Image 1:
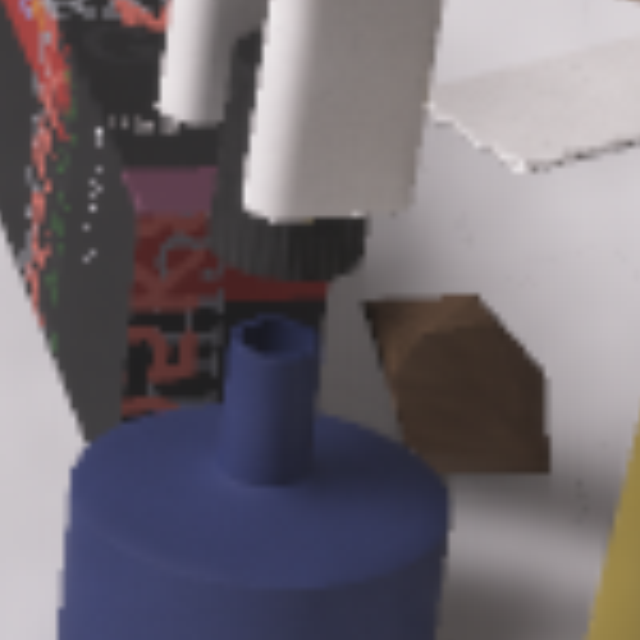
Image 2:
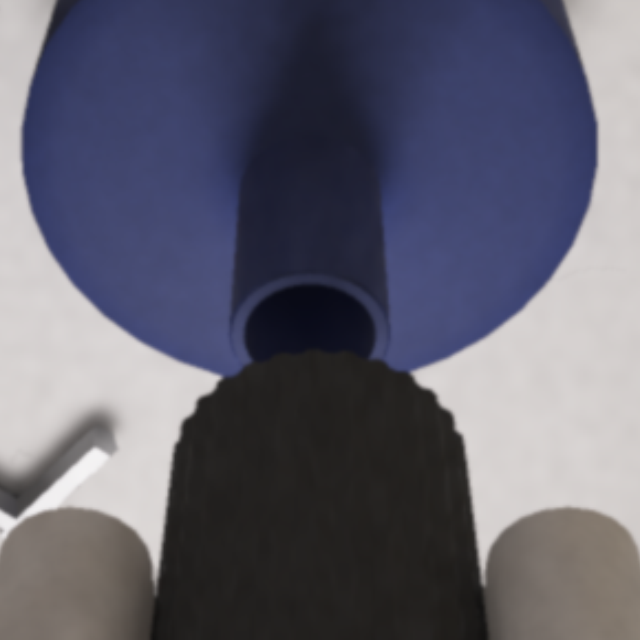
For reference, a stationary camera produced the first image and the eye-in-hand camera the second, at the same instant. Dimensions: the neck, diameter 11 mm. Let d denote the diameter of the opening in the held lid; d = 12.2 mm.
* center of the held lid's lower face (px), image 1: (284, 248)
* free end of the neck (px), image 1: (277, 338)
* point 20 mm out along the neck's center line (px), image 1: (294, 177)
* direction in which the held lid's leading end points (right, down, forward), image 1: [-0.07, 0.78, 0.62]
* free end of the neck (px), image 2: (309, 336)
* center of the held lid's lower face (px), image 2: (319, 467)
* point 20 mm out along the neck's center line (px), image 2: (309, 569)
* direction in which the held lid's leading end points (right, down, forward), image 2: [0.00, -0.45, 0.89]
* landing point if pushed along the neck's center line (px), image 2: (318, 342)
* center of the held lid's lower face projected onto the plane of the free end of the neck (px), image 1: (274, 340)

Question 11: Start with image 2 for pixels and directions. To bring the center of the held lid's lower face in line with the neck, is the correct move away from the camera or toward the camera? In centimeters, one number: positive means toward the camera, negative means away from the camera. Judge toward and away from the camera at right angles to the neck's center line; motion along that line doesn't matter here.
0.1

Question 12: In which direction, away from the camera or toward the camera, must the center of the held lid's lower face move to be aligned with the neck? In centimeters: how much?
0.1 cm toward

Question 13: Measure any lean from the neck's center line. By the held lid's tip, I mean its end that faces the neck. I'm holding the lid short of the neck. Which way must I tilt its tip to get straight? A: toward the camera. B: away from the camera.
A

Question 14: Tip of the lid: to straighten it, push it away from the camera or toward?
Toward

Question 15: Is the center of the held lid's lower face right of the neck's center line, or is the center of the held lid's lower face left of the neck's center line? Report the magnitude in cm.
0.1 cm right

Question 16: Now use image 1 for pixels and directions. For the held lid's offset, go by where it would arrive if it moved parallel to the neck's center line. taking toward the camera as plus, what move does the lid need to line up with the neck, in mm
-1 mm

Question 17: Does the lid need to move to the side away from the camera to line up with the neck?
Yes
